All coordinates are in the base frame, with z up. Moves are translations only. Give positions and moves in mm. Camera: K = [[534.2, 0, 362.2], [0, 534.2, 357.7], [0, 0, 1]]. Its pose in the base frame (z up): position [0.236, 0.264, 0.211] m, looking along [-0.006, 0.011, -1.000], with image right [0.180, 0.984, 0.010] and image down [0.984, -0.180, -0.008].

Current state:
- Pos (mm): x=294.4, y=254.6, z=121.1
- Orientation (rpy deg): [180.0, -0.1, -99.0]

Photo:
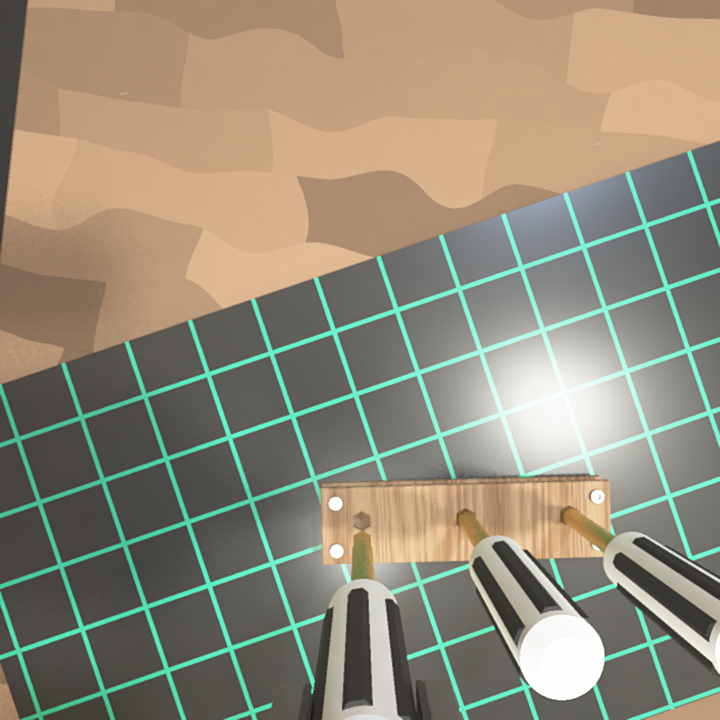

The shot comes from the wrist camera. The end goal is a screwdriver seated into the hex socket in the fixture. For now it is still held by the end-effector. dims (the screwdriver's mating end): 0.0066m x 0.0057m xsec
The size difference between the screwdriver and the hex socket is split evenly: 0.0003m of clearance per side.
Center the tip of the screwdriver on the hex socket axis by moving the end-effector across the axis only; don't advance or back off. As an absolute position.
x=294.3, y=254.6, z=121.1
